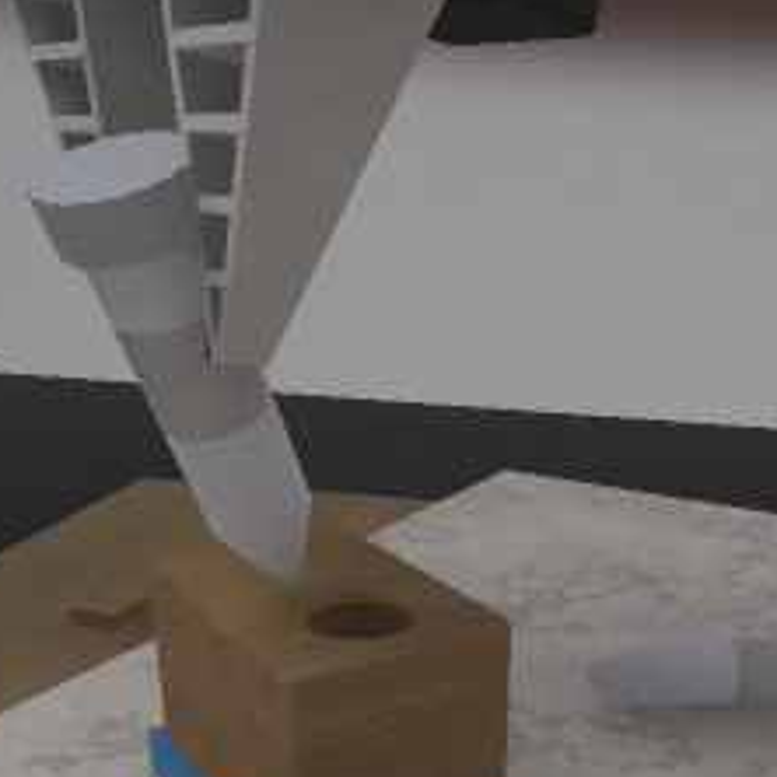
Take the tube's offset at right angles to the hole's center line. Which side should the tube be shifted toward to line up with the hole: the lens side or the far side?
the lens side
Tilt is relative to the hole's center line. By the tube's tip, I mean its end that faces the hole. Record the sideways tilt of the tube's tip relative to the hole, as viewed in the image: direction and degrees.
Right, 14°
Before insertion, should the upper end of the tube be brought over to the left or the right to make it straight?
right
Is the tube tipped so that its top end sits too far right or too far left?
left
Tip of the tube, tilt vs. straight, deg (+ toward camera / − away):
-22°
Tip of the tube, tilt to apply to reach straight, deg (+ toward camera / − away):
22°
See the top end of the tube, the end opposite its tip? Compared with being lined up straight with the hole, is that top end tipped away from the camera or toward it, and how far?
Toward the camera, 22 degrees.
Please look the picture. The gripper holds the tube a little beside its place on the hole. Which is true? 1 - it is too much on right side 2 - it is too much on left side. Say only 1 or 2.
2
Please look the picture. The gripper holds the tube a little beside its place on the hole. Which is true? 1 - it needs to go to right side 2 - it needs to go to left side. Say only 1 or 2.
1
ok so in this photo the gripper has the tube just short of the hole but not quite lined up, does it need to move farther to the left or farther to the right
farther to the right
